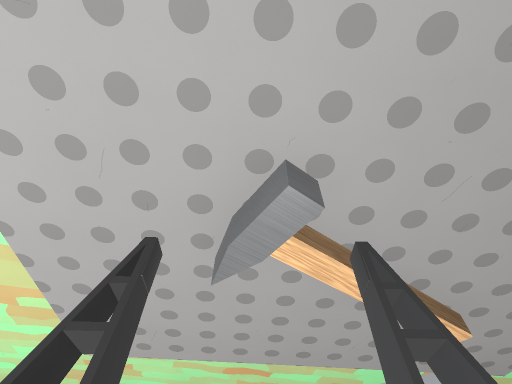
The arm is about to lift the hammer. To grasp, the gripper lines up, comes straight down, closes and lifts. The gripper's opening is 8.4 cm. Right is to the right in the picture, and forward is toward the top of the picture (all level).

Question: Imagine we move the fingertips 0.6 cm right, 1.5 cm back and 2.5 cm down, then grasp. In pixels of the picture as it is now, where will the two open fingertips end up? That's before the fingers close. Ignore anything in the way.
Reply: (190, 230) and (346, 233)

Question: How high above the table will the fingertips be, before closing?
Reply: 0.8 cm

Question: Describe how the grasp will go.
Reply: It's held firmly, and lifts cleanly.

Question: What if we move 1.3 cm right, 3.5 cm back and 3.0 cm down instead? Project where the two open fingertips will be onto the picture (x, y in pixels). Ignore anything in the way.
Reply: (208, 247) and (348, 250)
